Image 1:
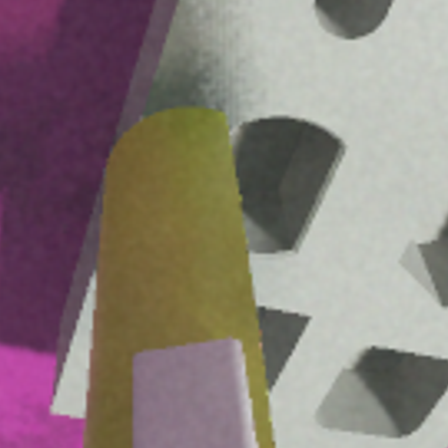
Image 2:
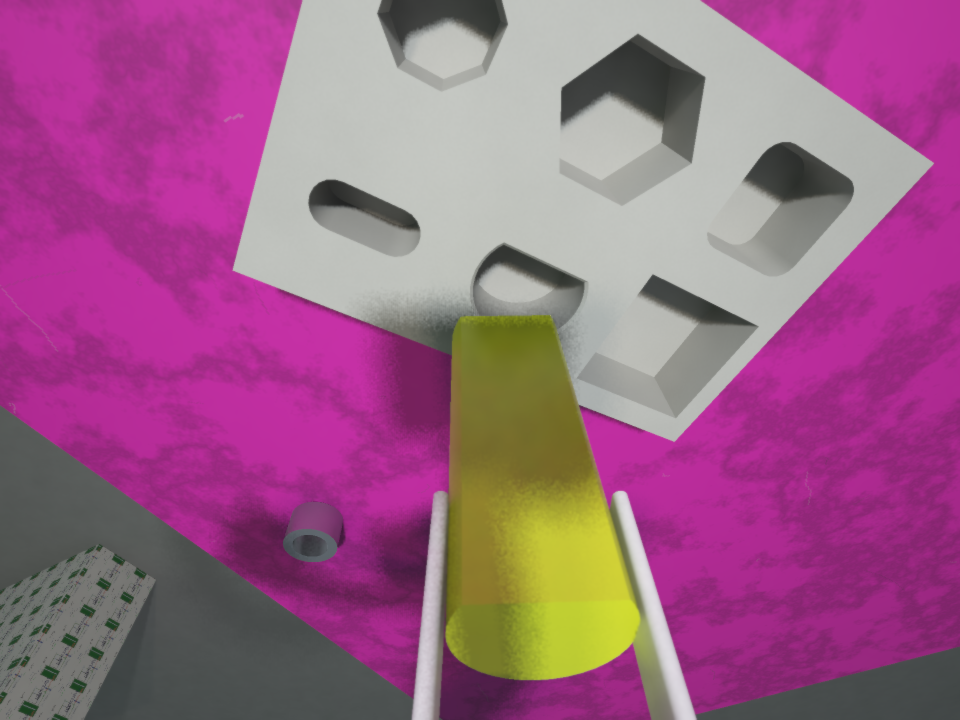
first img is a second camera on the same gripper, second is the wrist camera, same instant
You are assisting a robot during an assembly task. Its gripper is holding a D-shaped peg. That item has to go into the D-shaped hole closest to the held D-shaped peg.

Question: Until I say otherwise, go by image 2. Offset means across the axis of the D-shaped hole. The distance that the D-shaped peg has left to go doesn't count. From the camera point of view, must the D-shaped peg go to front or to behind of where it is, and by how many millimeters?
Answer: To front, 15.5 mm
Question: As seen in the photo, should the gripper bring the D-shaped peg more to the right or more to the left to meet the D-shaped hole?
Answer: It should bring it more to the right.
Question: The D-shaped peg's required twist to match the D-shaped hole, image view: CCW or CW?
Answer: CW
